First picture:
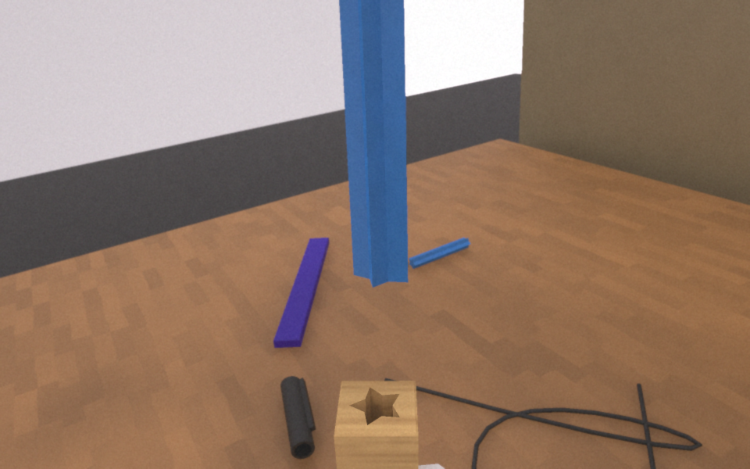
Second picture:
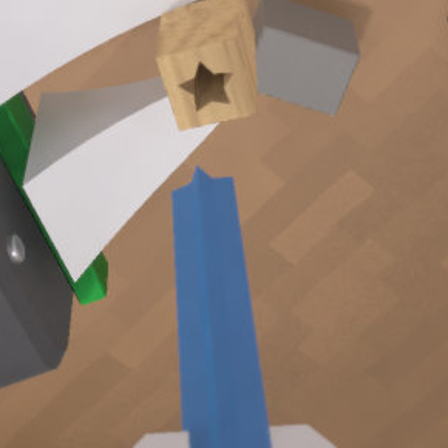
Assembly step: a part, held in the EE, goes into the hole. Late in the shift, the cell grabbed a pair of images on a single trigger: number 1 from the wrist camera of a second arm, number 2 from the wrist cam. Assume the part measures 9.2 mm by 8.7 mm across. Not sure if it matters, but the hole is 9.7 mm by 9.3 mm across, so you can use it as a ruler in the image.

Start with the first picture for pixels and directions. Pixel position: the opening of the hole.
[377, 405]

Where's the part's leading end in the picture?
[383, 274]

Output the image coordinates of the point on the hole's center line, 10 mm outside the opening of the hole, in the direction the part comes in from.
[375, 361]

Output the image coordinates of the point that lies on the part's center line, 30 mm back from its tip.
[377, 80]

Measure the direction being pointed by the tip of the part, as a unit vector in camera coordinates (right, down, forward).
[0.03, 0.93, 0.36]

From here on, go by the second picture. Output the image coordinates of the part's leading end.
[204, 192]

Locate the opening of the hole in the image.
[207, 87]

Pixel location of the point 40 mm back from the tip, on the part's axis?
[224, 395]

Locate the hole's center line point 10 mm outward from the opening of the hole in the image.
[206, 117]

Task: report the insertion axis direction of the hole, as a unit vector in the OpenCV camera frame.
[0.03, -0.39, 0.92]

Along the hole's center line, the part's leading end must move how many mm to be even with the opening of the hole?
27.6 mm

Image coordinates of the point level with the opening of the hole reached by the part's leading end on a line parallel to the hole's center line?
[208, 98]

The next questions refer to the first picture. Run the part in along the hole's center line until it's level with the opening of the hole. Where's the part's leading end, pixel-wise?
[388, 406]

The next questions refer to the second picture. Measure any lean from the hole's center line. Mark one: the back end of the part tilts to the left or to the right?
right

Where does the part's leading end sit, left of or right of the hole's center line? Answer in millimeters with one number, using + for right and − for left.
0.2

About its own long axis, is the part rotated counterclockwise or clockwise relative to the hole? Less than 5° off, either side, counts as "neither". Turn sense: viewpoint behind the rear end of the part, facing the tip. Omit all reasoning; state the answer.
neither

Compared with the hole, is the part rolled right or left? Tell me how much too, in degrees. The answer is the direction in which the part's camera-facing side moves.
right, 1°

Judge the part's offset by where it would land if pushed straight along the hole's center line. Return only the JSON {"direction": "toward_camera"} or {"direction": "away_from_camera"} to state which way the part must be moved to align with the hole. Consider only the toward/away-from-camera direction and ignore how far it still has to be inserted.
{"direction": "toward_camera"}

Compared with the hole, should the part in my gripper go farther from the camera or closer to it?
It should go closer to the camera.

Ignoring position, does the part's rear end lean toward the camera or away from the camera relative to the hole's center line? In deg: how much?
toward, 1°

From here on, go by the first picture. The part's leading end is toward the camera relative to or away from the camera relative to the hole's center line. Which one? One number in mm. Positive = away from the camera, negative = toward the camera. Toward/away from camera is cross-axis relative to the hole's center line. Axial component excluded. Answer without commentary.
-0.5
